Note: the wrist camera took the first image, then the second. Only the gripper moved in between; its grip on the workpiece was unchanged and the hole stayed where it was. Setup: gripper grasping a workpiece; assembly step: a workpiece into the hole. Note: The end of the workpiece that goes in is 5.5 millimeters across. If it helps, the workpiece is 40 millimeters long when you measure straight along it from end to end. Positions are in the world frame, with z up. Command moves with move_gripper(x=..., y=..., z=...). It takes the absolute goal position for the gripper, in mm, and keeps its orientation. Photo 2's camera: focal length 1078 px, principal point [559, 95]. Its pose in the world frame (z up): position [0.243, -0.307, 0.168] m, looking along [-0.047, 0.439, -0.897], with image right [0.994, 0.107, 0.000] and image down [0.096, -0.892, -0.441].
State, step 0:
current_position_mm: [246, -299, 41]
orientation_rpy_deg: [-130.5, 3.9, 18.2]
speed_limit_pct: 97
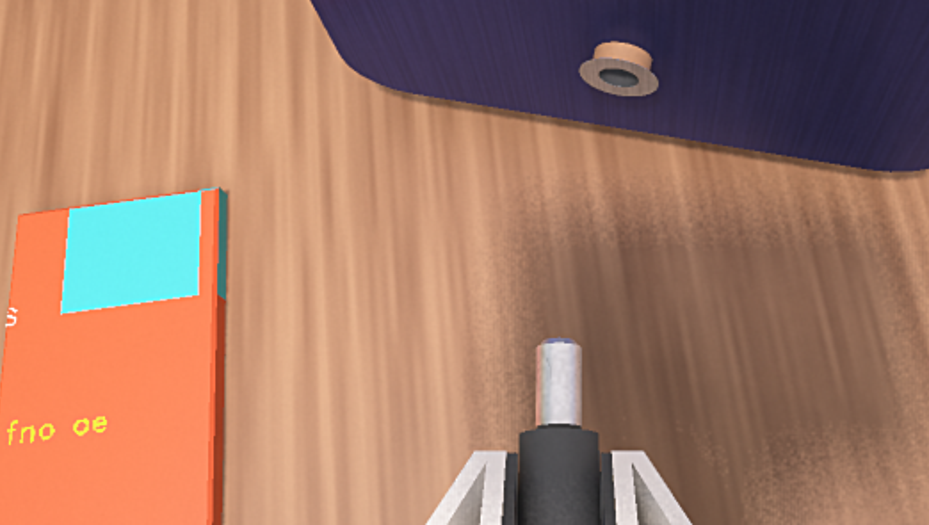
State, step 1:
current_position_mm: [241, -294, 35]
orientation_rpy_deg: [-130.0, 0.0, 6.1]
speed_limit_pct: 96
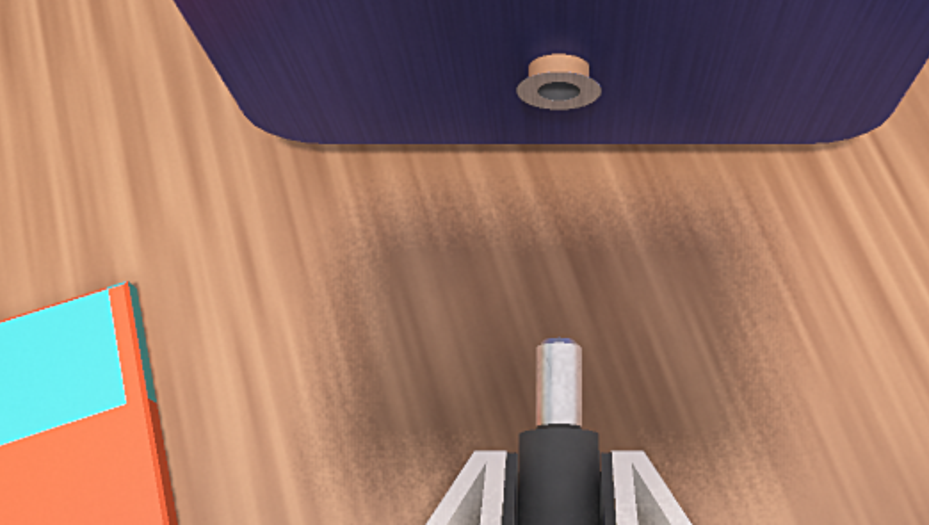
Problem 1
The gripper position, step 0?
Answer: [246, -299, 41]

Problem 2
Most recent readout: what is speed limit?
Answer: 96%

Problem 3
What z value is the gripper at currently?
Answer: 35

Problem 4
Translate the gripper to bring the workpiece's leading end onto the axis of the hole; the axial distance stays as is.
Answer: move_gripper(x=241, y=-294, z=35)
